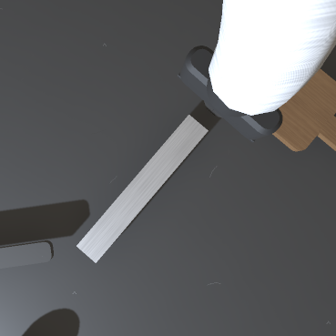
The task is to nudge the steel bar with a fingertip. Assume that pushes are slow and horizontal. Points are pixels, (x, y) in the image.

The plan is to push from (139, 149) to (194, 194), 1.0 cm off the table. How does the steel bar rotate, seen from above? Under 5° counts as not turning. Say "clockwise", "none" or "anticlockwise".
clockwise

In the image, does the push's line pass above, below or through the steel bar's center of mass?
Above it

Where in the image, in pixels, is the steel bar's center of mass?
(142, 187)

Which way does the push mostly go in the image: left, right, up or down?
right
